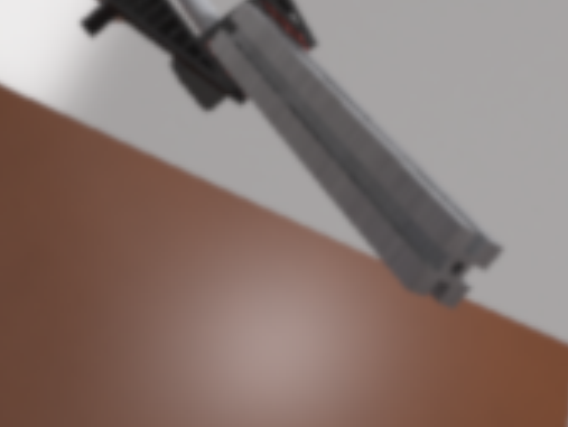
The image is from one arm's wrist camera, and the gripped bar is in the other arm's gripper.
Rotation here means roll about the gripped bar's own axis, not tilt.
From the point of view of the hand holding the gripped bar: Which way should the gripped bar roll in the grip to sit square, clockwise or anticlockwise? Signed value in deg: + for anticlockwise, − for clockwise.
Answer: +18
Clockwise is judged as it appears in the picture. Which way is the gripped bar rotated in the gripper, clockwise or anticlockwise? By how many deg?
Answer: 18° anticlockwise
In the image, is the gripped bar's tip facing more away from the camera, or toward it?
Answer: toward
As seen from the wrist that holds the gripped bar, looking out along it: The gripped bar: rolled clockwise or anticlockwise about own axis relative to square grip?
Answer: clockwise
